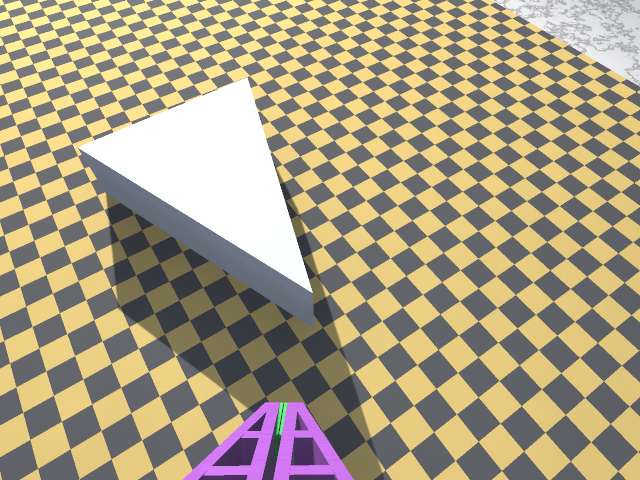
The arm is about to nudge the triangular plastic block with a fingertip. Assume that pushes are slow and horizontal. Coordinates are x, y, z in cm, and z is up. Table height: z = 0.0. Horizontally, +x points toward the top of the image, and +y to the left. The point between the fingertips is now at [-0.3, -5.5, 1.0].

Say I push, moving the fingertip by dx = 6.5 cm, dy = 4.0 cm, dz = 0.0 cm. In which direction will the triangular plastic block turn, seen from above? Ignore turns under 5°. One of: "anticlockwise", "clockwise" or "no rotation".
no rotation
